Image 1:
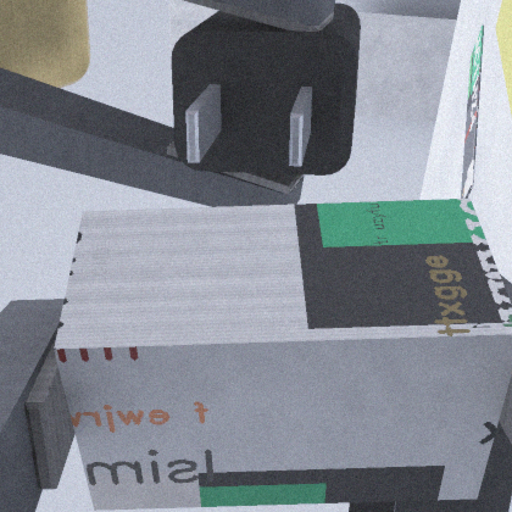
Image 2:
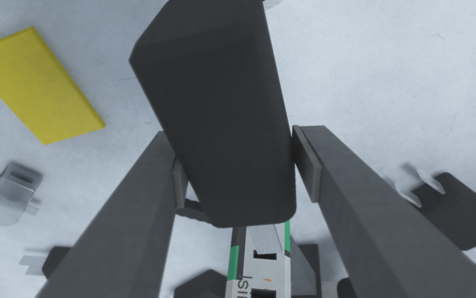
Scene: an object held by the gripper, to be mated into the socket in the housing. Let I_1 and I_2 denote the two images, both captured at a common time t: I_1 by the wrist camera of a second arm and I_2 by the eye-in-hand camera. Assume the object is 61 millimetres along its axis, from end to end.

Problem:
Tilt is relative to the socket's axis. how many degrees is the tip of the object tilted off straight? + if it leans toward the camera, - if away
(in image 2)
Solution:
+7°
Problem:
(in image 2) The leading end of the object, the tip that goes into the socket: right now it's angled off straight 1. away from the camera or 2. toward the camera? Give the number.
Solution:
2
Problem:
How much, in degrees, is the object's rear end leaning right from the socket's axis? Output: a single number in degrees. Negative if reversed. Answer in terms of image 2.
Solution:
-16
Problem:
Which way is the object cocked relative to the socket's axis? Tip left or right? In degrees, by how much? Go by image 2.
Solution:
16° right
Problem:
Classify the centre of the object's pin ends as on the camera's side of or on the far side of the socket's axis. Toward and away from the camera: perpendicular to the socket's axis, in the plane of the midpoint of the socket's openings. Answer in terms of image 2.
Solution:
far side
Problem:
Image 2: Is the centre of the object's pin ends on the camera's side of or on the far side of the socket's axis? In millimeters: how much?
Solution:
2.5 mm to the far side
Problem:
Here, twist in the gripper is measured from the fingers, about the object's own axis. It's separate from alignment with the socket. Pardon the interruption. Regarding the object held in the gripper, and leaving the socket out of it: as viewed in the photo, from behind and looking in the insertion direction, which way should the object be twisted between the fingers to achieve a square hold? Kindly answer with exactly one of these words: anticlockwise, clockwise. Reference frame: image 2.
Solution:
anticlockwise
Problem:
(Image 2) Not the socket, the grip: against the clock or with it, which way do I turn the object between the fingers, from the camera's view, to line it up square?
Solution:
against
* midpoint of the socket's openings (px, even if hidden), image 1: [223, 268]
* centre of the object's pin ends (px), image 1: [243, 139]
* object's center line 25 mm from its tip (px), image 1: [266, 98]
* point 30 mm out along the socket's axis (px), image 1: [223, 122]
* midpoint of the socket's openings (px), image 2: [264, 273]
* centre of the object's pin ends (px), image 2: [270, 231]
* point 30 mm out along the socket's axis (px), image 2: [270, 230]
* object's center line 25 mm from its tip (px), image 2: [248, 165]
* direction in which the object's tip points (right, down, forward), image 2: [0.26, 0.75, 0.61]
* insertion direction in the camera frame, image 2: [0.01, 0.65, 0.76]
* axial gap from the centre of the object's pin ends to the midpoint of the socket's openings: 24.7 mm
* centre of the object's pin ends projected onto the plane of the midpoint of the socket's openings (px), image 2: [265, 266]
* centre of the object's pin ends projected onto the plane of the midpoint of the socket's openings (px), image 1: [248, 263]
